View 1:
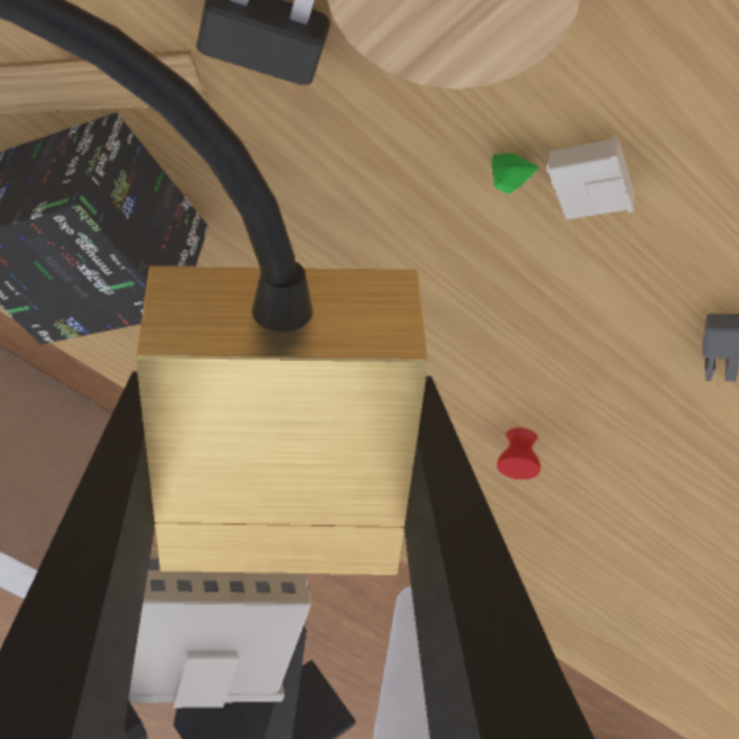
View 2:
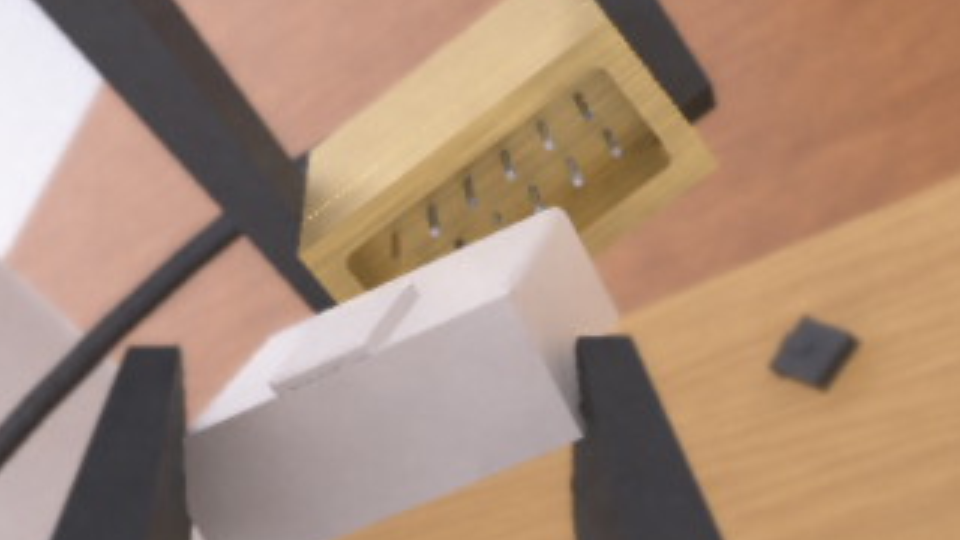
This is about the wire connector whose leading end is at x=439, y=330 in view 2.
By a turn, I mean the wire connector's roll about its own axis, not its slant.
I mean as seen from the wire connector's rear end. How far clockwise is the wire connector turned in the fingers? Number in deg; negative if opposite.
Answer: -28
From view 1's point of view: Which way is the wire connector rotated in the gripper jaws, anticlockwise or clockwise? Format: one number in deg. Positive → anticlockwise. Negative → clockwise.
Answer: -28
